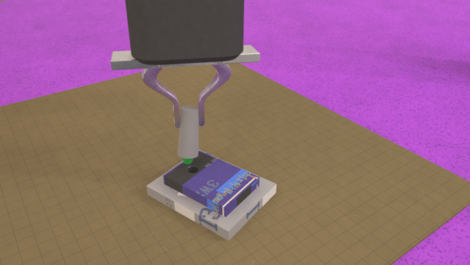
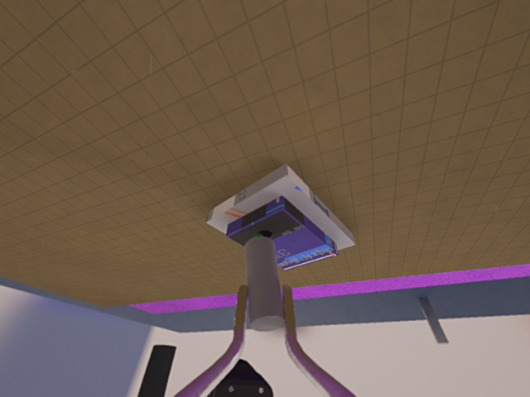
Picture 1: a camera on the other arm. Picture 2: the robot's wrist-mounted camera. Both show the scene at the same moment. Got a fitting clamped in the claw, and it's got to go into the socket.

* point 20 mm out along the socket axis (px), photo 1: (191, 146)

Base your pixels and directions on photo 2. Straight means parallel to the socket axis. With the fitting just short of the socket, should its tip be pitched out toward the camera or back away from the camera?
Out toward the camera
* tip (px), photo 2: (258, 237)
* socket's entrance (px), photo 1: (192, 169)
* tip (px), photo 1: (187, 162)
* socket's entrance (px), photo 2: (265, 234)

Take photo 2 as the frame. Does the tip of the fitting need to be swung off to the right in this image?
Yes.

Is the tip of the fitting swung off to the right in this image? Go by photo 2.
No.
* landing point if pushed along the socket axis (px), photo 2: (259, 230)
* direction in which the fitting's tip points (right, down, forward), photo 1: [-0.08, 0.94, 0.32]
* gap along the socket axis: 3.9 mm
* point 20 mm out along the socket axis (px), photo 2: (263, 271)
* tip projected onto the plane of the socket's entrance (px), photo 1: (187, 167)
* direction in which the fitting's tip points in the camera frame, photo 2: [-0.10, -0.58, 0.80]

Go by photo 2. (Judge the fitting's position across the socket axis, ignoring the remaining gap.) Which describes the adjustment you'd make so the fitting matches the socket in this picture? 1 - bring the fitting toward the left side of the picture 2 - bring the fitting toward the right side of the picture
2

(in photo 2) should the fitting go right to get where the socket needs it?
yes

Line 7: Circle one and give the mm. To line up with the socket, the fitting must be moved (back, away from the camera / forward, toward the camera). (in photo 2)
Back, away from the camera, 3.5 mm

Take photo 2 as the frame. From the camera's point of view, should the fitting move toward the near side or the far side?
Toward the far side.
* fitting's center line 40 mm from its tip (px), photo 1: (190, 108)
